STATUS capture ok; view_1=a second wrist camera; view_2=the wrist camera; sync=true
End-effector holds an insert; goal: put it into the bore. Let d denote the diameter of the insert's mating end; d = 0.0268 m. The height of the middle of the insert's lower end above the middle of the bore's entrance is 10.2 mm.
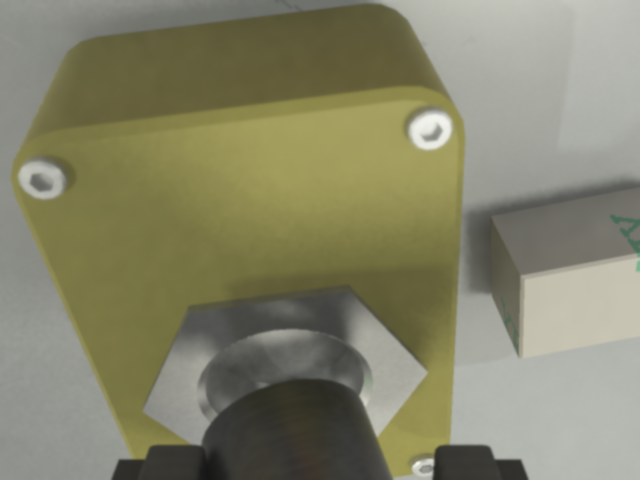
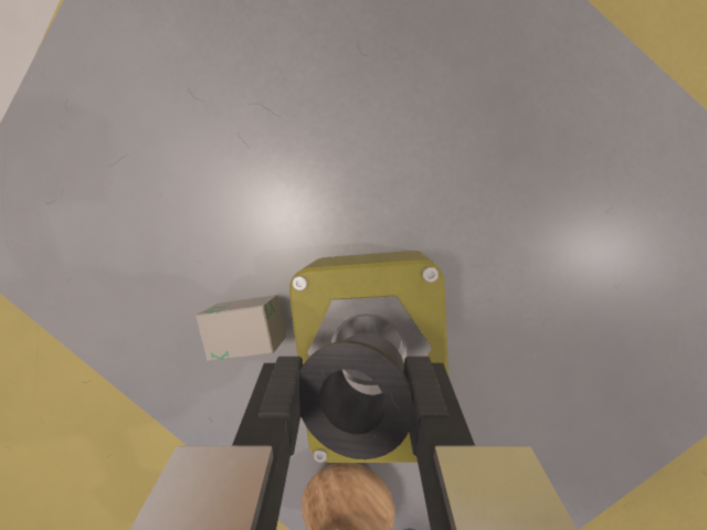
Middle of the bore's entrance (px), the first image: (285, 392)
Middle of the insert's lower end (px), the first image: (285, 433)
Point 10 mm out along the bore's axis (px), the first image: (289, 440)
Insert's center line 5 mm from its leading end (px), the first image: (292, 461)
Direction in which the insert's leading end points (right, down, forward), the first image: [-0.27, -0.63, 0.73]
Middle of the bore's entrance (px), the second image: (368, 350)
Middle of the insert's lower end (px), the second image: (368, 368)
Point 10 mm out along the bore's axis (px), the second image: (366, 362)
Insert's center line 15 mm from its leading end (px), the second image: (358, 388)
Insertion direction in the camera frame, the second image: [0.10, -0.16, 0.98]
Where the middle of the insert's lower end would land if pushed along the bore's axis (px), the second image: (369, 355)
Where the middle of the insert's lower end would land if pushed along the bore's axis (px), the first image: (281, 383)
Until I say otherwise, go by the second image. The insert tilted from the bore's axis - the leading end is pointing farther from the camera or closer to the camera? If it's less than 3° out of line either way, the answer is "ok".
ok
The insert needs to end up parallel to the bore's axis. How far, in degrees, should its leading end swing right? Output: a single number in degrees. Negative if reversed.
-10
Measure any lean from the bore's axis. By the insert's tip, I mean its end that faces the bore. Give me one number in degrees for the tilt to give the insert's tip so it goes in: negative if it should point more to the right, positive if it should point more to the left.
+10°
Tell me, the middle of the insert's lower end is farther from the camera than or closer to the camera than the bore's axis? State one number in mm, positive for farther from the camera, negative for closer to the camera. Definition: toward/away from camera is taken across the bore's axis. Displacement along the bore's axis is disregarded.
2.1
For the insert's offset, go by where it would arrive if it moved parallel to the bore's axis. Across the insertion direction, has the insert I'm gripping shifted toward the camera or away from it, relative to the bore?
It has shifted away from the camera.
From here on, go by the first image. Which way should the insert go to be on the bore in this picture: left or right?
right
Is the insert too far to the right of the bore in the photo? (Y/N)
N
